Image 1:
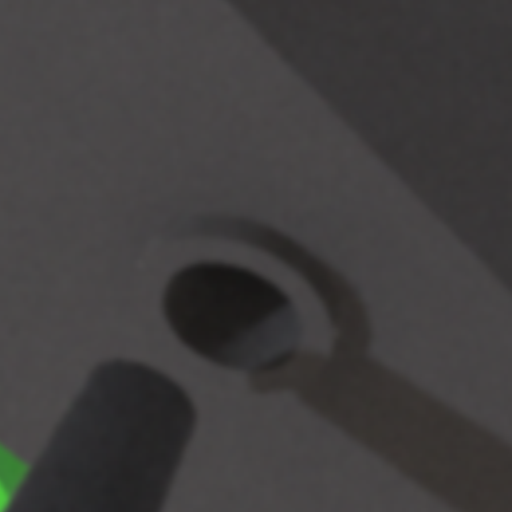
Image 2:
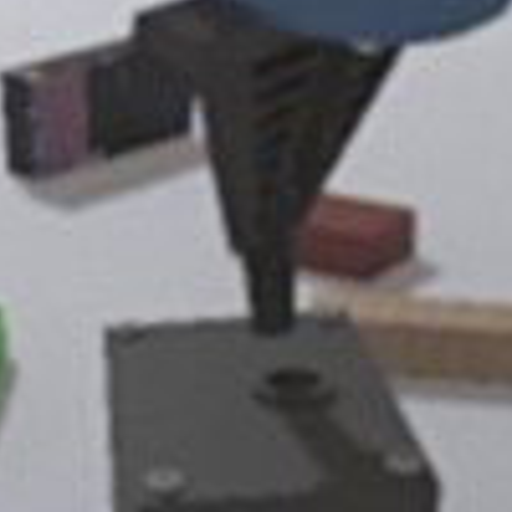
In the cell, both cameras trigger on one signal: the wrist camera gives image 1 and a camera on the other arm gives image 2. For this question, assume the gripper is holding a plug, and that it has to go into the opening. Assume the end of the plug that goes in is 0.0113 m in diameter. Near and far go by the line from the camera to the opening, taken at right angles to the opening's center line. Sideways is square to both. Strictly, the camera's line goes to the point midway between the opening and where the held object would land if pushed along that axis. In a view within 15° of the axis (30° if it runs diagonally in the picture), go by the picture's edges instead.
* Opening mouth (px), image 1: (232,318)
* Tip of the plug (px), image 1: (141,402)
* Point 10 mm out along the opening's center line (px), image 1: (196,408)
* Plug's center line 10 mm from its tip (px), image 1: (93,498)
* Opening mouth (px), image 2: (292,380)
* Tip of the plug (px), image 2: (273,328)
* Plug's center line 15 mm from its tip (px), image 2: (267,258)
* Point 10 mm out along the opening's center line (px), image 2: (292,334)
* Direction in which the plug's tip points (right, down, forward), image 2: [0.11, 0.92, 0.37]
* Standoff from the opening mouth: 10 mm
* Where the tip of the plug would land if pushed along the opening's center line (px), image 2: (273,375)
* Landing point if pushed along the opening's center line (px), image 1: (180,311)

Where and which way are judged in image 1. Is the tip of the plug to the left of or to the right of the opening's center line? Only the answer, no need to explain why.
Left

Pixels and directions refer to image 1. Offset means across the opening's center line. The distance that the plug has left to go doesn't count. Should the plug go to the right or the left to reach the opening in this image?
The right

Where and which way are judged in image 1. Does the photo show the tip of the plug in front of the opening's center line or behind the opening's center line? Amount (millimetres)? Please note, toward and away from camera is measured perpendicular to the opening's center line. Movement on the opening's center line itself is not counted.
Behind, 2 mm

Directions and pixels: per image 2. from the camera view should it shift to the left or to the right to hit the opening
to the right

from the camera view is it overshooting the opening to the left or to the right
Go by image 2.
to the left
